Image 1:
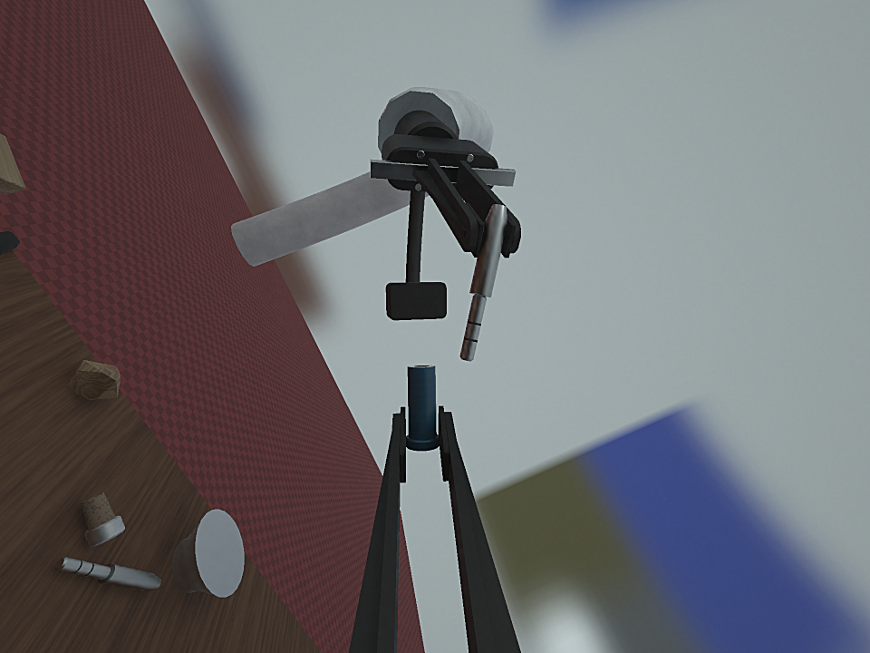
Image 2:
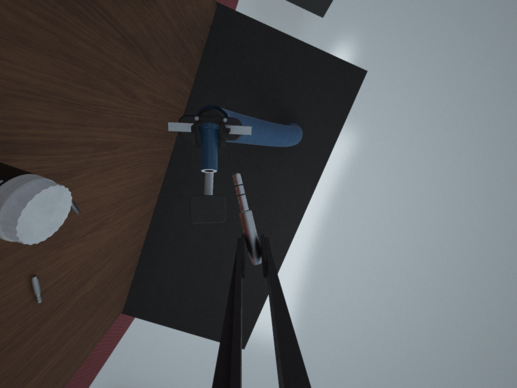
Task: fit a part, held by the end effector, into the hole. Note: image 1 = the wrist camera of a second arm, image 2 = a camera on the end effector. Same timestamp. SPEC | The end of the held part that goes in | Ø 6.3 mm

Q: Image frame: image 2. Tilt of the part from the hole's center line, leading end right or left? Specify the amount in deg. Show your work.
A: Leading end at x=236, y=173
50 mm back along its center line: x=251, y=237
If it were straight, that would be at x=237, y=239
The difference has a component of 14.6 px right
At about 1.33 px/mm, that's 14.6 / 1.33 = 11.0 mm
Its tail end leans asin(11.0 / 50) = 13° that way, so its leading end points left
Answer: Left, 13°
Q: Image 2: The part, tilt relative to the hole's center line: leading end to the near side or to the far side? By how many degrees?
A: Near side, 4°
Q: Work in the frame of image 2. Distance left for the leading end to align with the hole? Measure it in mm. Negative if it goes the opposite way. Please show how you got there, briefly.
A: Leading end at x=236, y=173, hole at x=209, y=170
Gap along the axis ≈ 2.1 mm
Pushed straight in, it lands at x=236, y=170
Its miss has a component of 26.9 px right
Scale that way ≈ 1.32 px/mm
Offset = 26.9 / 1.32 = 20.4 mm
Answer: 20.4
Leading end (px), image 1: x=466, y=360
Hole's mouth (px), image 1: x=421, y=366
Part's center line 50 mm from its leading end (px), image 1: x=489, y=251
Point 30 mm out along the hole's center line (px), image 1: x=420, y=298
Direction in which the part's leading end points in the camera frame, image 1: [-0.21, 0.98, 0.03]
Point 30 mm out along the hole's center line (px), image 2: x=209, y=210
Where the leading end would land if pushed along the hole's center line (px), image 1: x=466, y=364
